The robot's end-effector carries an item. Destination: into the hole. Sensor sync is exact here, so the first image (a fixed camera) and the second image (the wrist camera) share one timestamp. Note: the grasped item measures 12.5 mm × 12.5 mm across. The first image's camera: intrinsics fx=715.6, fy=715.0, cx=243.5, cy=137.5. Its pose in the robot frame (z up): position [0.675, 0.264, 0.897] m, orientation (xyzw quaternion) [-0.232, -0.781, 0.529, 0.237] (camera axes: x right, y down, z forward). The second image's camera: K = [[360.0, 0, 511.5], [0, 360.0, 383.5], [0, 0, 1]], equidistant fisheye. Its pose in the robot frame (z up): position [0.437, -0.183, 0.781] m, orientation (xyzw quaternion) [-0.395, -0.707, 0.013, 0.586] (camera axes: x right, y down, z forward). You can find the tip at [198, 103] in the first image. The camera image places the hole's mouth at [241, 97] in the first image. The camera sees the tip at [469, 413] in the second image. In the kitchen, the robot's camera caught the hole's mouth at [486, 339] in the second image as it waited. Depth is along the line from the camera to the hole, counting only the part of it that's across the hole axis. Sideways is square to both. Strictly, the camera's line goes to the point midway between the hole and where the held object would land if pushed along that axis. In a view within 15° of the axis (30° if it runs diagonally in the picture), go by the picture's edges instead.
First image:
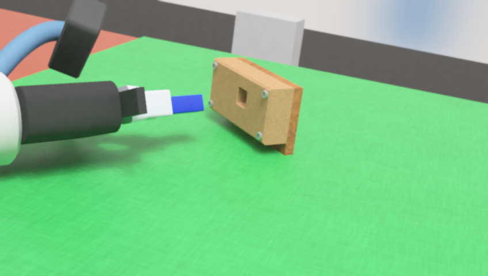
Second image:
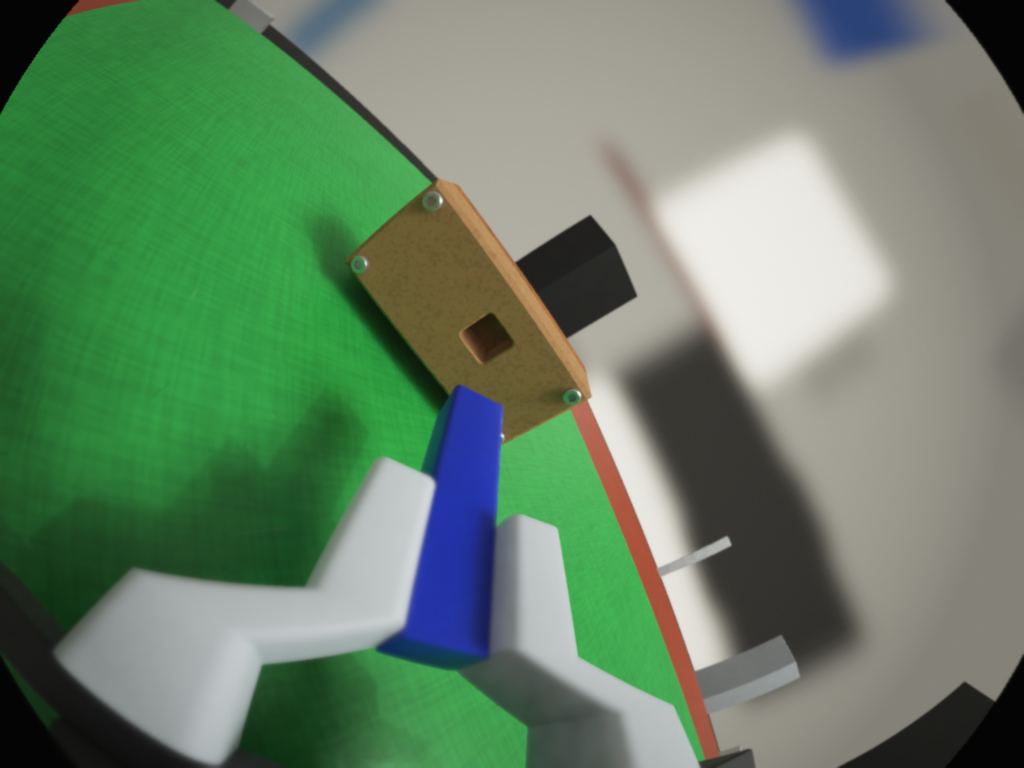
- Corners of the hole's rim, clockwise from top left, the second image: [458, 334], [491, 312], [514, 344], [482, 365]
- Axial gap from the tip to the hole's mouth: 39.7 mm
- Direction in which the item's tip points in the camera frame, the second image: [0.02, -0.52, 0.85]
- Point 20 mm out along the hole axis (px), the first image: [219, 98]
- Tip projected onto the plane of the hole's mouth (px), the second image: [491, 352]
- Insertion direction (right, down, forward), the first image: [0.86, -0.06, 0.51]
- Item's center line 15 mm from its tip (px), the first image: [181, 104]
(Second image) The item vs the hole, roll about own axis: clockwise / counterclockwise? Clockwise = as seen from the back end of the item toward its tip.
Counterclockwise
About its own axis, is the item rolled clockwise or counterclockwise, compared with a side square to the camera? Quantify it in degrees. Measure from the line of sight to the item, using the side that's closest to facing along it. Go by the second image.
19° clockwise
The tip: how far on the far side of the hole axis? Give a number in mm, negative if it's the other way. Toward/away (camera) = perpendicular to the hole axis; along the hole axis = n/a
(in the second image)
3.8
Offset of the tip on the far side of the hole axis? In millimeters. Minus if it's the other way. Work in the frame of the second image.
3.8
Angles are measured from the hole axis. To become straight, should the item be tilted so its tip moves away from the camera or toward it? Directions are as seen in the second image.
It should be tilted so its tip moves away from the camera.
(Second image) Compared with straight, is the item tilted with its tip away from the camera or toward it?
It's tilted with its tip toward the camera.
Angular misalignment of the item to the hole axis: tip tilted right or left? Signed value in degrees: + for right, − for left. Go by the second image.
-5
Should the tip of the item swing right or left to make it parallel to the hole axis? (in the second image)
Right
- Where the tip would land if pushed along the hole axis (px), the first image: [244, 101]
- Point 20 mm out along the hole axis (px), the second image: [476, 362]
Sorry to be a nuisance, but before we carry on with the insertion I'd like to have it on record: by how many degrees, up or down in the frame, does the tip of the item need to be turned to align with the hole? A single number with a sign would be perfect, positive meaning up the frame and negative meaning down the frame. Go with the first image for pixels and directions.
-2°
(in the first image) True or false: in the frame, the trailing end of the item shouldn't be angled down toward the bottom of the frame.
True
